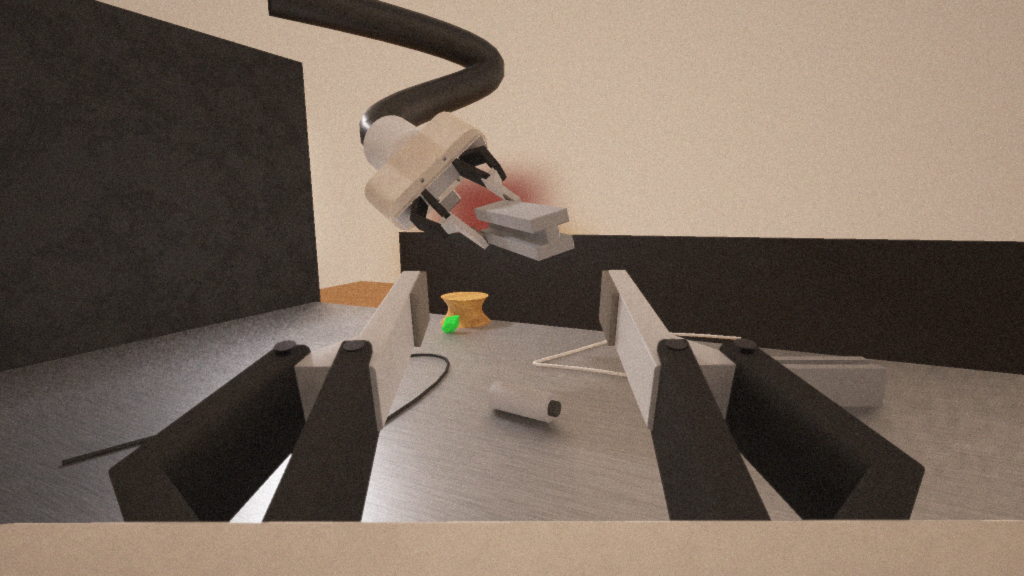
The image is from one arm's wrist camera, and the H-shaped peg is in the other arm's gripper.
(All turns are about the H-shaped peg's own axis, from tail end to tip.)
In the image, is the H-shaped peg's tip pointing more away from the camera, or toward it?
Toward

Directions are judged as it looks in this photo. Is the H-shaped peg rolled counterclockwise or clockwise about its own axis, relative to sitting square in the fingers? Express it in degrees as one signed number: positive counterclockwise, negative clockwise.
-28.2
